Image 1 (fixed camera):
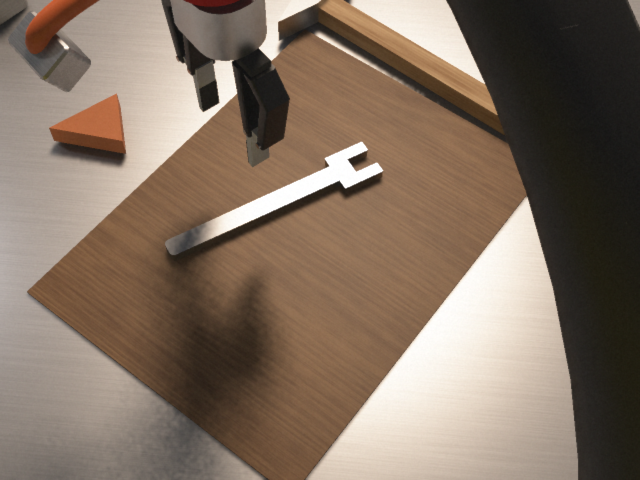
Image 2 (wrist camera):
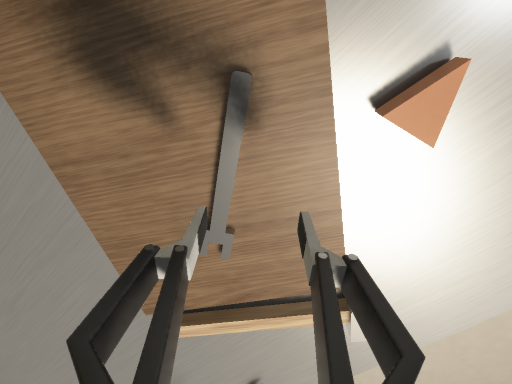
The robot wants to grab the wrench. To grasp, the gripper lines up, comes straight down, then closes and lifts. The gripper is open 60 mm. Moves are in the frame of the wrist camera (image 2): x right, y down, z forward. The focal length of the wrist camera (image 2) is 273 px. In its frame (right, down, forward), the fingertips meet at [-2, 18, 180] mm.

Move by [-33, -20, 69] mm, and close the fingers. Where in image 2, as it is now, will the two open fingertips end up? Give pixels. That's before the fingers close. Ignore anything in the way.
[184, 187] and [250, 190]

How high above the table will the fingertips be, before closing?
14 mm

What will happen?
The fingers miss it, and close on air.

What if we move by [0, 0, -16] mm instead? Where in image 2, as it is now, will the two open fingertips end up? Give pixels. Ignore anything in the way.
[202, 218] and [302, 223]

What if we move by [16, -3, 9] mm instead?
[232, 210] and [319, 214]

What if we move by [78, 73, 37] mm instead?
[314, 303] and [389, 307]

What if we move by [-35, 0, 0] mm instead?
[153, 216] and [245, 220]
